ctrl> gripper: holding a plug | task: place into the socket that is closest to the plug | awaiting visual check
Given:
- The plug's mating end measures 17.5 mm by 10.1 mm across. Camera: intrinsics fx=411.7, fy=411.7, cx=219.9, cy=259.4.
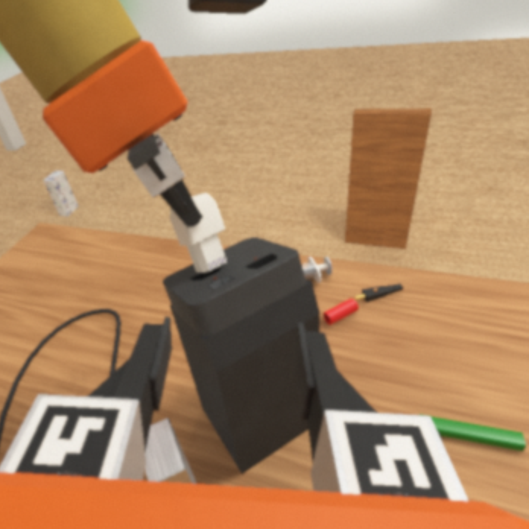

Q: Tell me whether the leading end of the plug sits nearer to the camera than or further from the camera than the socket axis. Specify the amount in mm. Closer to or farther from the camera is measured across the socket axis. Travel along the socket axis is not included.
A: Unclear from this view: somewhere between 8.0 mm nearer and 2.0 mm further. A closer look or another angle would help.
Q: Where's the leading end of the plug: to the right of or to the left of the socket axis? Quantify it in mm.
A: Right, 5.0 mm
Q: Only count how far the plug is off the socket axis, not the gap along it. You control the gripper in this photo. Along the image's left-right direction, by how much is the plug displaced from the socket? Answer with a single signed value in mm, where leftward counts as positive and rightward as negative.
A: -5.0 mm
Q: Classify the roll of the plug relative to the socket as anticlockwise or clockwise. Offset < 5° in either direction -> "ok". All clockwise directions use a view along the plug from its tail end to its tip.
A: Anticlockwise
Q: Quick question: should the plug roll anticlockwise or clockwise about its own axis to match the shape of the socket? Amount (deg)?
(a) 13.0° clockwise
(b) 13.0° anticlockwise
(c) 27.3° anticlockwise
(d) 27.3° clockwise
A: a
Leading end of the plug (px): (213, 266)
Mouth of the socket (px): (206, 273)
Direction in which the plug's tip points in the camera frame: [0.34, 0.91, 0.22]
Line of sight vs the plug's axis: 77.0°
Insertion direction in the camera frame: [0.31, 0.89, 0.34]
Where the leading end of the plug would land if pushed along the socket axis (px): (215, 271)
